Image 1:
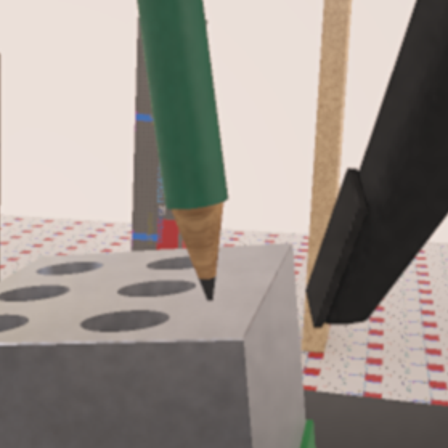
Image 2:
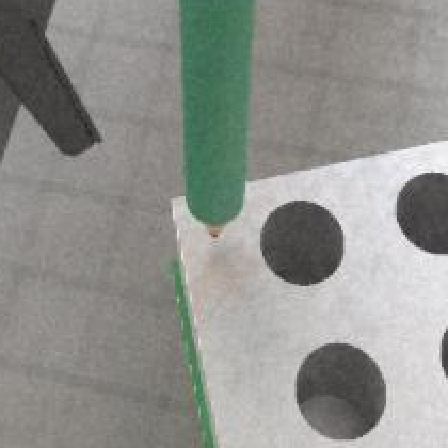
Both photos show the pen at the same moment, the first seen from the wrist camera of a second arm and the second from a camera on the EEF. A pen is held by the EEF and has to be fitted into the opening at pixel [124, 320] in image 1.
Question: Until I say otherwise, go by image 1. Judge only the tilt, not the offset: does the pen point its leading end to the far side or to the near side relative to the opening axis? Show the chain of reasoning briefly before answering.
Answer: If it were straight, the pen would be seen about 77° from end-on
It's seen about 74° from end-on
Its tail end leans 77 - 74 = 3° to the near side, so its leading end points to the far side
=> Far side
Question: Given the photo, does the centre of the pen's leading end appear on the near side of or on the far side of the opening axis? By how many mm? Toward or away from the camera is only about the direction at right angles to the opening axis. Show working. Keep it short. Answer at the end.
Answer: Image 1: leading end at (210, 300), opening at (124, 320)
Image 2: leading end at (214, 235), opening at (302, 242)
Let g be the gap along the axis, d the offset away from image 1's camera, and s the offset to the right in image 1
s ≈ 15.8 mm
In image 1 it looks 2.2 mm out along the axis: 0.97 g + 0.23 d - 0.01 s = 2.2
In image 2 it looks -1.5 mm out along the axis: 0.31 g - 0.78 d - 0.54 s = -1.5
Solving: g = 4.2 mm, d = -7.4 mm
=> Near side, 7.4 mm
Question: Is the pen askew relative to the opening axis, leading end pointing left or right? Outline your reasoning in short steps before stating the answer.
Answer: Leading end at (210, 300)
50 mm back along its center line: (171, 15)
If it were straight, that would be at (185, 14)
The difference has a component of 14.6 px left
At about 6.02 px/mm, that's 14.6 / 6.02 = 2.4 mm
Its tail end leans asin(2.4 / 50) = 3° that way, so its leading end points right
=> Right
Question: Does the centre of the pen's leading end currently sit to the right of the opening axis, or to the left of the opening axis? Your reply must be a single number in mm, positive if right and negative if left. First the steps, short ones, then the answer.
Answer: Leading end at (210, 300), opening at (124, 320)
Gap along the axis ≈ 4.2 mm
Pushed straight in, it lands at (212, 323)
Its miss has a component of 87.0 px right
Scale that way ≈ 5.52 px/mm
Offset = 87.0 / 5.52 = 15.8 mm
=> 15.8
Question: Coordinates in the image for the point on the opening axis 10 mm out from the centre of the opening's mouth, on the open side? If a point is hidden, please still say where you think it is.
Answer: (119, 268)
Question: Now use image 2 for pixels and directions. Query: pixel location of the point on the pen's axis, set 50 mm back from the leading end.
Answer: (216, 115)
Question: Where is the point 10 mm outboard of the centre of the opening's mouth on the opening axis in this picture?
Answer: (304, 225)
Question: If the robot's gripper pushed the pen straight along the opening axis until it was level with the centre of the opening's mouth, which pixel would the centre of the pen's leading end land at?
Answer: (214, 242)
